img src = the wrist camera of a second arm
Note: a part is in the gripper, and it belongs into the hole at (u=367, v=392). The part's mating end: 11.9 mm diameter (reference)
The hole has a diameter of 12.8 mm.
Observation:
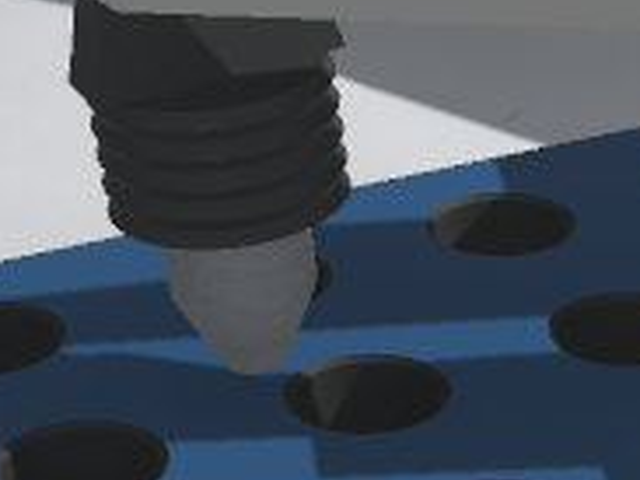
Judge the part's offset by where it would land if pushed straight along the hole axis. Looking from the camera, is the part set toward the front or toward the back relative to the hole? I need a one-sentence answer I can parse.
It is set toward the back.
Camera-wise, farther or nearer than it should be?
Farther
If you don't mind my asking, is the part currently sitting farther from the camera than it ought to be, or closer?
farther
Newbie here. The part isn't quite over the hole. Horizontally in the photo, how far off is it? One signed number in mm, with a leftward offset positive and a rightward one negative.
+8.9 mm
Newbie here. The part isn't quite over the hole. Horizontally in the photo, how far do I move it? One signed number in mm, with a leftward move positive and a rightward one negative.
-8.9 mm
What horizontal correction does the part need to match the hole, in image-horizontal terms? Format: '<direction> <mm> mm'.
right 8.9 mm
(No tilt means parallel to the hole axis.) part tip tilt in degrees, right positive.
4
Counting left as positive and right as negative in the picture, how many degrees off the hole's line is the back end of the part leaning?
4°
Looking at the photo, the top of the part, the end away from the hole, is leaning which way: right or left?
left
